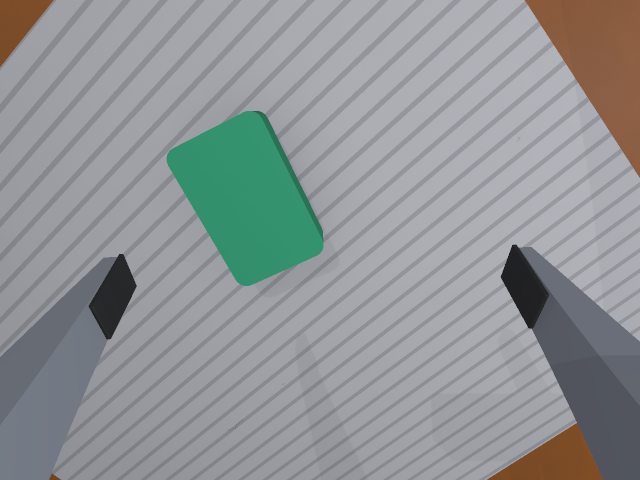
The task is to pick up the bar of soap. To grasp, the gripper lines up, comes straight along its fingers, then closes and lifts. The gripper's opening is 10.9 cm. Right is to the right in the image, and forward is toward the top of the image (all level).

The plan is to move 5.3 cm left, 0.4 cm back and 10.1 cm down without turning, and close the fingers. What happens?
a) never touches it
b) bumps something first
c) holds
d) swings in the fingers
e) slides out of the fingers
c

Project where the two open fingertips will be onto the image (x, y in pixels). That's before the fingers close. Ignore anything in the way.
(115, 205) and (319, 200)
